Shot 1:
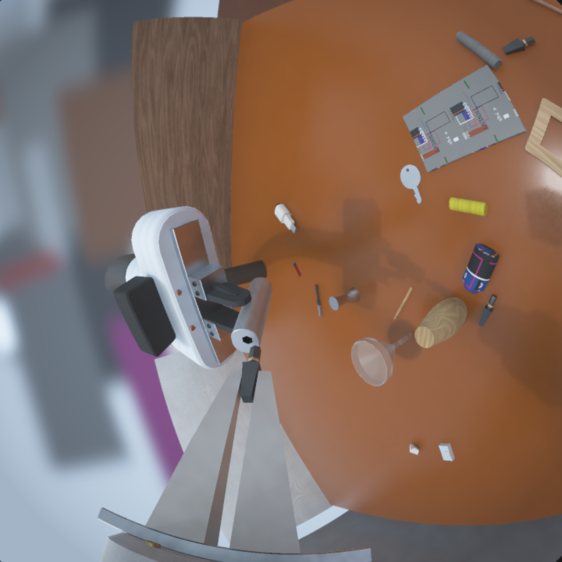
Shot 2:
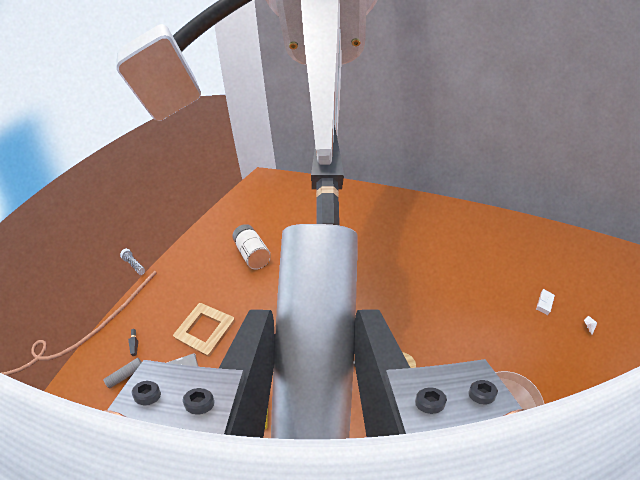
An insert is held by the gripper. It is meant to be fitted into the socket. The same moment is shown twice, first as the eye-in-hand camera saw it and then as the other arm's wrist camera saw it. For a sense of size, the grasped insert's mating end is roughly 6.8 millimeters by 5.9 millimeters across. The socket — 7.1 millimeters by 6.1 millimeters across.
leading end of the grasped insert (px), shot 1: (255, 349)
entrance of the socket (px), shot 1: (247, 340)
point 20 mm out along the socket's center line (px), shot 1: (240, 365)
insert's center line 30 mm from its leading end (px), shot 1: (248, 388)
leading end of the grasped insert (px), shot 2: (327, 227)
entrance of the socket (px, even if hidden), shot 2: (314, 234)
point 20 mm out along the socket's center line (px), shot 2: (317, 170)
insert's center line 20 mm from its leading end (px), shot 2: (327, 169)
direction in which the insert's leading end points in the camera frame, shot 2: [0.01, 0.95, -0.32]
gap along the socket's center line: 4.0 mm
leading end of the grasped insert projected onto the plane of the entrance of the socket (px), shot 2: (327, 240)
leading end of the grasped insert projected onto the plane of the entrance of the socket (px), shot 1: (257, 344)
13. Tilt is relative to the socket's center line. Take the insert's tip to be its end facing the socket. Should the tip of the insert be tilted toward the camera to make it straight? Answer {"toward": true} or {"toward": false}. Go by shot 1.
{"toward": true}
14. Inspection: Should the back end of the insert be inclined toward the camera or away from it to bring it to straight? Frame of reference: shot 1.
The back end should be inclined 4° away from the camera.
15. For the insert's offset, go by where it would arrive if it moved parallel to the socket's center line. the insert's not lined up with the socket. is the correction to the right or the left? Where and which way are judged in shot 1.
to the left
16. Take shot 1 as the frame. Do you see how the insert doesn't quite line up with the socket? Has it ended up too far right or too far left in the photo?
It's ended up too far right.
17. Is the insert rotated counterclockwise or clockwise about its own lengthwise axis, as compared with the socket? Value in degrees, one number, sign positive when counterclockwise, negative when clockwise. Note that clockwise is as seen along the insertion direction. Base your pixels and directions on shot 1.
4
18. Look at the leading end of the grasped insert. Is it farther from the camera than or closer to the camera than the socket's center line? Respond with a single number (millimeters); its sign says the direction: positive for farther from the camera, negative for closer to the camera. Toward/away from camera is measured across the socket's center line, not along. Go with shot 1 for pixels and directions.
1.5
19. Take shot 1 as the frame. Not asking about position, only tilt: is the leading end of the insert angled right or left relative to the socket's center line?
left
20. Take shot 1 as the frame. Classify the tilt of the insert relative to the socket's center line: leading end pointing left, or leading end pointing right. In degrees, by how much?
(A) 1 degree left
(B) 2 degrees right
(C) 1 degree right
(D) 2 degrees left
D
